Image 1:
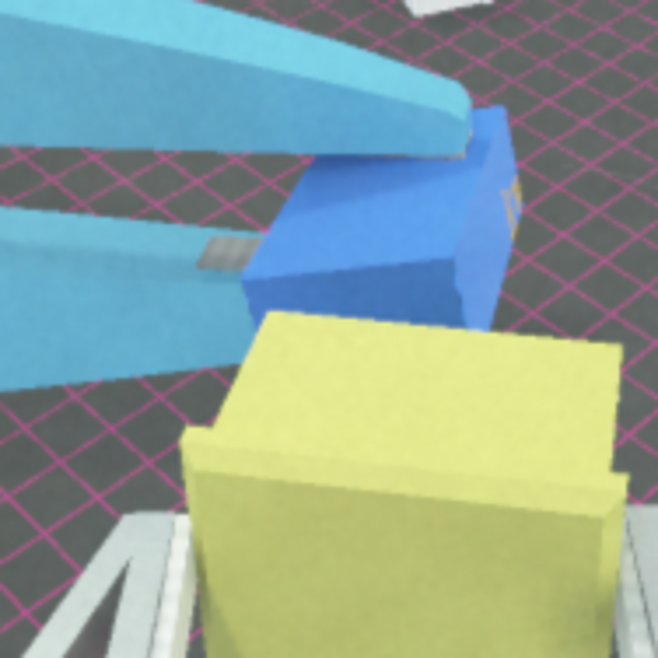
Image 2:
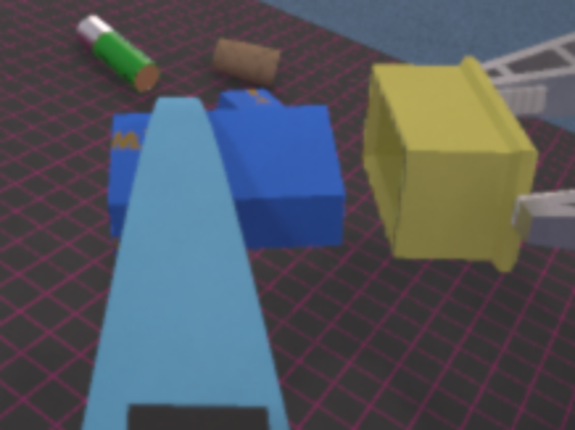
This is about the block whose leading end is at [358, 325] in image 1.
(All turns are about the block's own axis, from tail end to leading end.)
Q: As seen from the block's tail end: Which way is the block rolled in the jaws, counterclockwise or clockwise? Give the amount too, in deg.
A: Clockwise, 11.1°
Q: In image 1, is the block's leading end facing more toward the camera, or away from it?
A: Toward
